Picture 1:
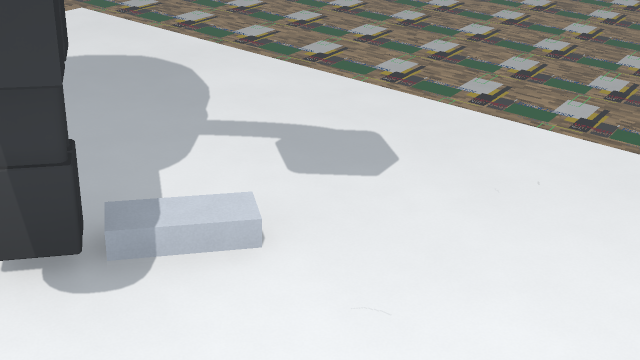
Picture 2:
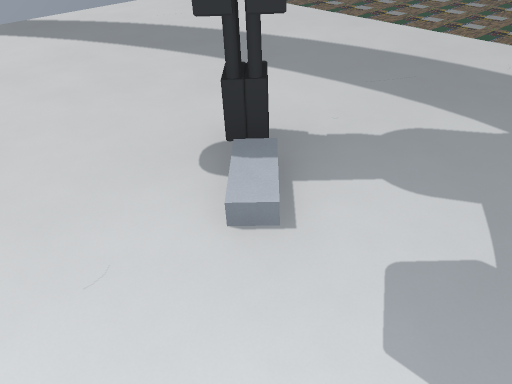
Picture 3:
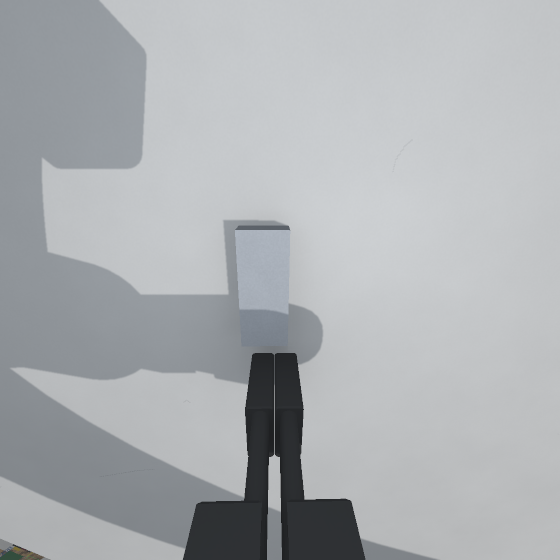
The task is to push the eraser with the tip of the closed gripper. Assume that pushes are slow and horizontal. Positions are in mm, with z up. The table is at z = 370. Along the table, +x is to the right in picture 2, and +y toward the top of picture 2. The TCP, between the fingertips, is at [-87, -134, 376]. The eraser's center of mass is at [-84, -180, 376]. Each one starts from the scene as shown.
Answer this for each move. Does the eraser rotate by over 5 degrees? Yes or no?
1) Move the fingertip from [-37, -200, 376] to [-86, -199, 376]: Yes
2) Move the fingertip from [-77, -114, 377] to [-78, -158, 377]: No
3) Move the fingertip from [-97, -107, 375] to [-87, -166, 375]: No
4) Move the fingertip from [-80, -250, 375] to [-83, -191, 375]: No
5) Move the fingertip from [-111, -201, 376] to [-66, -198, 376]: Yes
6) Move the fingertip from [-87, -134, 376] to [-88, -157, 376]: No
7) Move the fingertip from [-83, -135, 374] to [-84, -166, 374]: No
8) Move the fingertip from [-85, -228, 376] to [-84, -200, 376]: No
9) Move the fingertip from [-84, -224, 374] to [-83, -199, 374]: No
